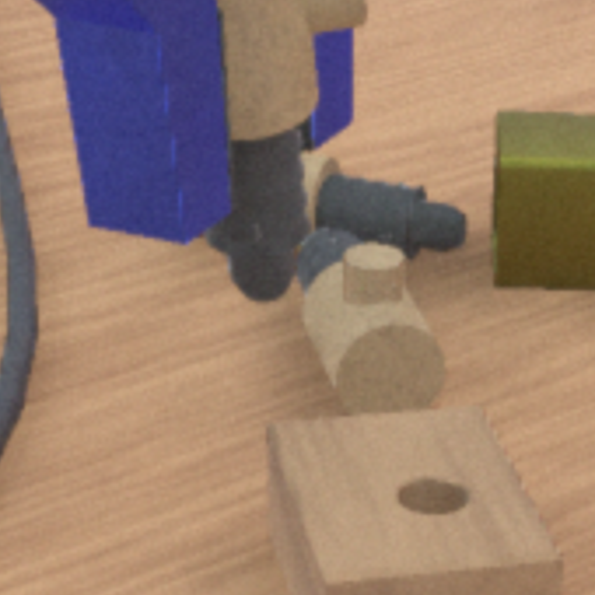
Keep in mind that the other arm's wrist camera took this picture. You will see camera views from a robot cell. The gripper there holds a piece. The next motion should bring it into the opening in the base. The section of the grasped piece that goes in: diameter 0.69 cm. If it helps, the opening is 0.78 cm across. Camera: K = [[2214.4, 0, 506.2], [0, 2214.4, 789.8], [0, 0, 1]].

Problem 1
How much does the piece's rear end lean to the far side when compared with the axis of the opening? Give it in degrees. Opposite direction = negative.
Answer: -9
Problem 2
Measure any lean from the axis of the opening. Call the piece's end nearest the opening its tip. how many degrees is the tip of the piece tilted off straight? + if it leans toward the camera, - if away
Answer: -9°
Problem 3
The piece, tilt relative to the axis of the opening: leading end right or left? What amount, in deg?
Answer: right, 5°
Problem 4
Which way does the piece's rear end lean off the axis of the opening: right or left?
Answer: left
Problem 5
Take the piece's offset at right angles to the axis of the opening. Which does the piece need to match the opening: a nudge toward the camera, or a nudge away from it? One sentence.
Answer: It needs a nudge away from the camera.
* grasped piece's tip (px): (264, 289)
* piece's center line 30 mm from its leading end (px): (231, 11)
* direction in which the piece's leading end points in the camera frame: [0.02, 0.69, 0.73]
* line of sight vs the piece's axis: 56°
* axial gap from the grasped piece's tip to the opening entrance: 26.0 mm
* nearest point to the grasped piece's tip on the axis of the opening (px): (439, 275)
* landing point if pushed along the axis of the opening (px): (269, 511)
